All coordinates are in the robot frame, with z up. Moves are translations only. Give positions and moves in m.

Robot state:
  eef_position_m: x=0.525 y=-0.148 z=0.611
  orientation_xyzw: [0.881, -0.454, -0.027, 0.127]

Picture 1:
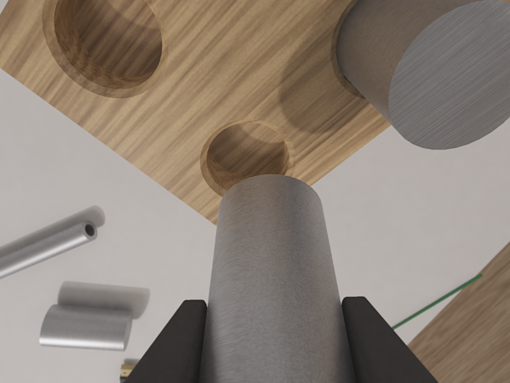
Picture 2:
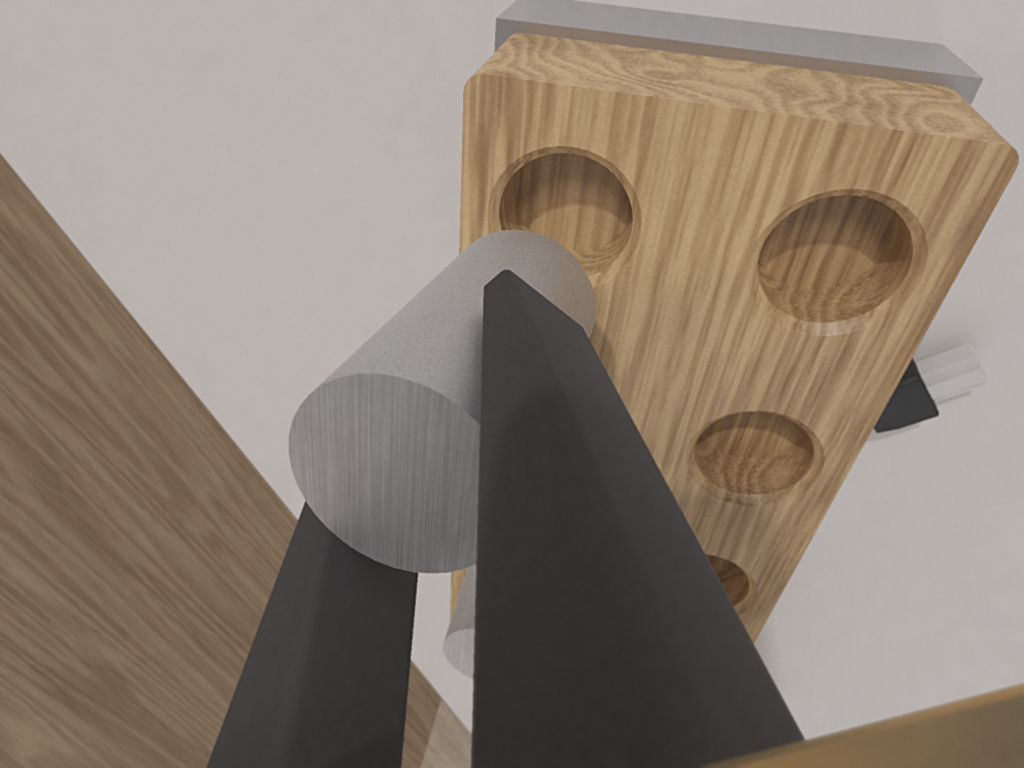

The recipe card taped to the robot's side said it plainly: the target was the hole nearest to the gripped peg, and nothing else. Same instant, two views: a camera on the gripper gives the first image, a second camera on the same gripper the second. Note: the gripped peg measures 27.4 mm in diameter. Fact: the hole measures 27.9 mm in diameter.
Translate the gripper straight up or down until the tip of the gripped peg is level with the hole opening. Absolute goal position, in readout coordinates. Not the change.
x=0.525 y=-0.148 z=0.584
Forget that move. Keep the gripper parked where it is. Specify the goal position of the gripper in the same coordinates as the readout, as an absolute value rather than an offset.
x=0.525 y=-0.148 z=0.611
